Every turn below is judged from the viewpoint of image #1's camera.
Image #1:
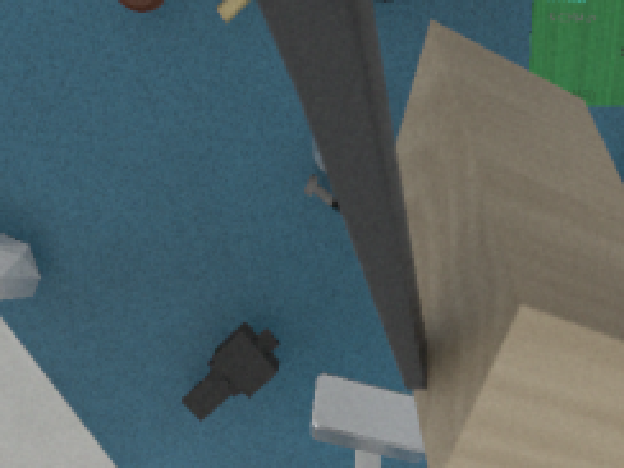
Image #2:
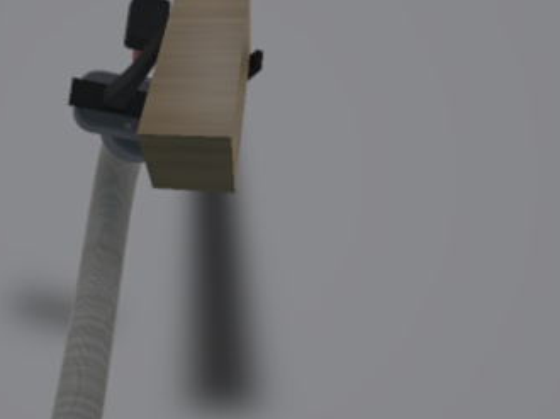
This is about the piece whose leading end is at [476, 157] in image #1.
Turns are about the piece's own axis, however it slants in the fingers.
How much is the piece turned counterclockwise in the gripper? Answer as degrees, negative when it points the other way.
-25
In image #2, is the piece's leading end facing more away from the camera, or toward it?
Toward
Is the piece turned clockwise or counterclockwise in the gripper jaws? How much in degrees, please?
25 deg clockwise
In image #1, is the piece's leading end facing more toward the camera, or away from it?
Away
